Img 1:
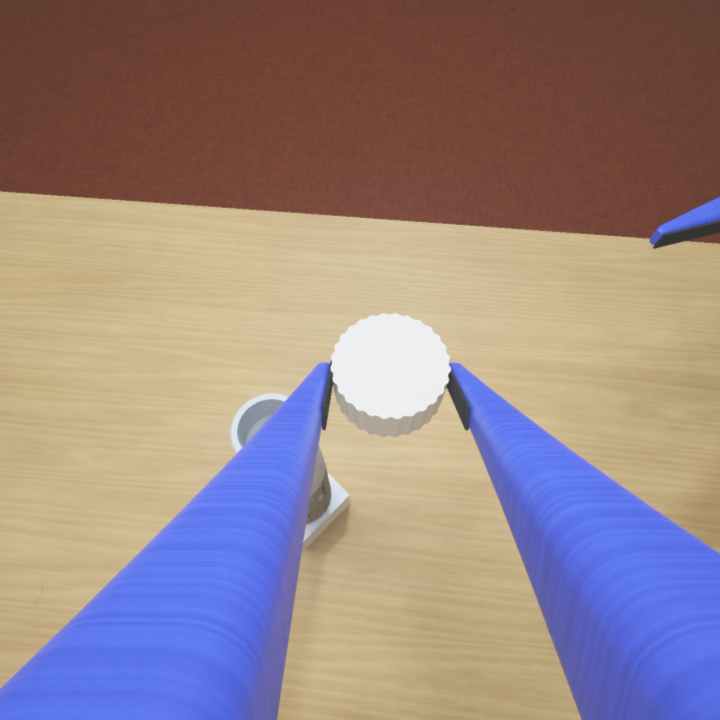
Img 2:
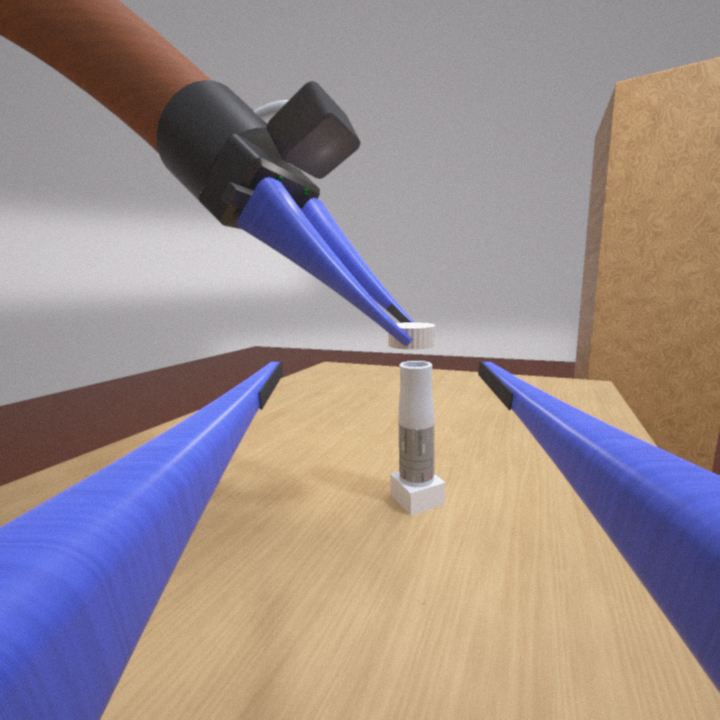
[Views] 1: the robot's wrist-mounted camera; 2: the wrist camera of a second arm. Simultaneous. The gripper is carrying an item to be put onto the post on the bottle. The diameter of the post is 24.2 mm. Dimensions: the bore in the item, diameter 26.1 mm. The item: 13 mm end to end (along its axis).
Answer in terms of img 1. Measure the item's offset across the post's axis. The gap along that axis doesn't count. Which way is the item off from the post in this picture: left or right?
right
